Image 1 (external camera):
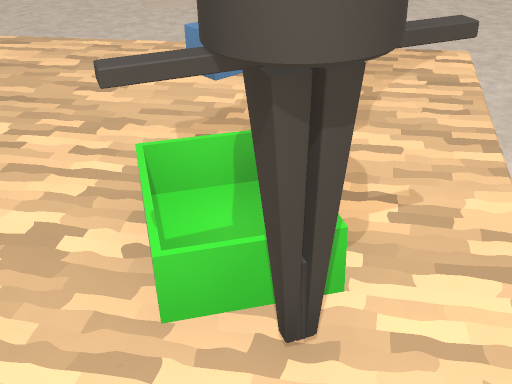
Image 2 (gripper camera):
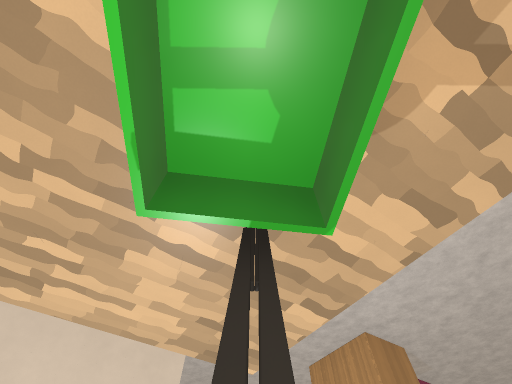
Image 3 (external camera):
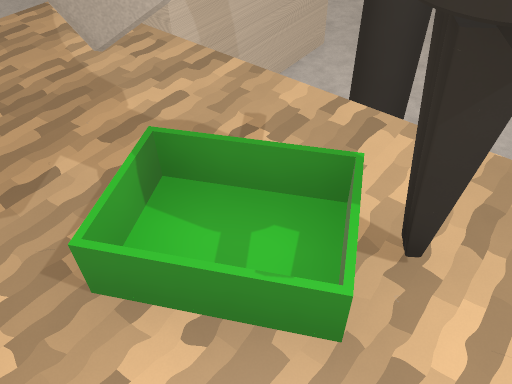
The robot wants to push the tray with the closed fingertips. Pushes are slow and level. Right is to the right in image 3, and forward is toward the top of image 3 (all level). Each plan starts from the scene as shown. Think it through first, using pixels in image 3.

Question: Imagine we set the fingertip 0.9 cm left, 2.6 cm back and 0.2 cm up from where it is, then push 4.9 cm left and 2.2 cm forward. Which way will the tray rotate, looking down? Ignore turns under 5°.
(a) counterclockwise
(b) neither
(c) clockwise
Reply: Center of mass: (233, 227)
Path: (406, 291) to (293, 253)
The line of the push goes through the center of mass.
That leaves almost no lever to turn it.
Answer: b

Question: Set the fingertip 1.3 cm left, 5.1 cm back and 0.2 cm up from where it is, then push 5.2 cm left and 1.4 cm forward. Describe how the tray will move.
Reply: Center of mass: (233, 227)
Path: (410, 343) to (280, 313)
Looking along the push, its line passes 3.8 cm left of the center of mass.
Pushing on the left turns it clockwise.
Answer: It slides, and turns clockwise by about 15° (seen from above).

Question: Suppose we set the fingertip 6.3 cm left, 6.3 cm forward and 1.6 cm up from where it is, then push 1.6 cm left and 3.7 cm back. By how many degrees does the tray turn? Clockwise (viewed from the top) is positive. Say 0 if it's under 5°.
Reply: Center of mass: (233, 227)
Path: (278, 143) to (249, 188)
The line of the push goes through the center of mass.
That leaves almost no lever to turn it.
Answer: 0

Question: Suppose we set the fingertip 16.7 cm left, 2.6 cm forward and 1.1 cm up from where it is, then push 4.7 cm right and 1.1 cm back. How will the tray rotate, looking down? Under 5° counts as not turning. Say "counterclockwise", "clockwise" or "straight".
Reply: Center of mass: (233, 227)
Path: (80, 197) to (168, 211)
The line of the push goes through the center of mass.
That leaves almost no lever to turn it.
Answer: straight
